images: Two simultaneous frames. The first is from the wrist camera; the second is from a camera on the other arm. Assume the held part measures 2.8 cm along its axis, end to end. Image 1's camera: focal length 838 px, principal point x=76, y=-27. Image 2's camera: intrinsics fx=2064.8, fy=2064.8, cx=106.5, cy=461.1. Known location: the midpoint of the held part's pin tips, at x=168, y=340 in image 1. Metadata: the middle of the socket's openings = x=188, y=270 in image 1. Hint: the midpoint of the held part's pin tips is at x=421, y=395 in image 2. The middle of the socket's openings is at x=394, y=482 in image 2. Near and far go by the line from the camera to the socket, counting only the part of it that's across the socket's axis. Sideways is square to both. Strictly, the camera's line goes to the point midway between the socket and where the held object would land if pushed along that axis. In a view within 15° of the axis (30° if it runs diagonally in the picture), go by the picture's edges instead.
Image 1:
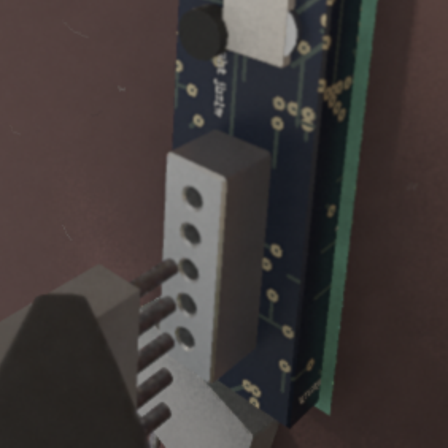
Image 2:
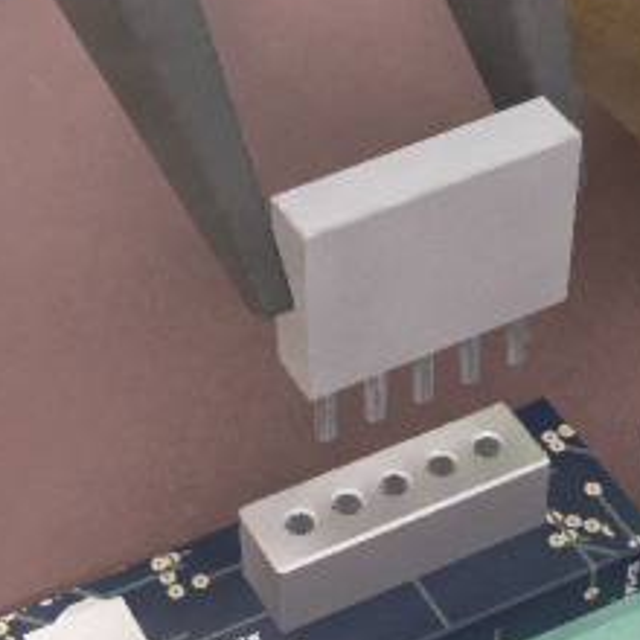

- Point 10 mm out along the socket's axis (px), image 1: x=133, y=306
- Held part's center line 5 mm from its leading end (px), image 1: x=139, y=361
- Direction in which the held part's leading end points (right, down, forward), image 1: [0.73, -0.19, 0.66]
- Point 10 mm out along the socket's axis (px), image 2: x=395, y=411
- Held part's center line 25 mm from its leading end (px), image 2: x=426, y=194
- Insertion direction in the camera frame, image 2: [0.10, 0.66, 0.74]
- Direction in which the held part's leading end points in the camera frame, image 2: [0.10, 0.66, 0.74]
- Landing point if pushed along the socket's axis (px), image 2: x=420, y=445
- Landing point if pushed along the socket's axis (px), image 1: x=206, y=312
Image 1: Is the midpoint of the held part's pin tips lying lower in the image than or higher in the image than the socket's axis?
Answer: Lower
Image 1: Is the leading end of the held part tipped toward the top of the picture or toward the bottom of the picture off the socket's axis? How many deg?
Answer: 0°
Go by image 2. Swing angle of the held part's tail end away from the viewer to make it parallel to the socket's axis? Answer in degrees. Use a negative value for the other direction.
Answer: 0
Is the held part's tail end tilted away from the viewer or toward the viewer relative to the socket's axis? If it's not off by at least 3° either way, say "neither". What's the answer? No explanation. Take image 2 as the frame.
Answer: neither
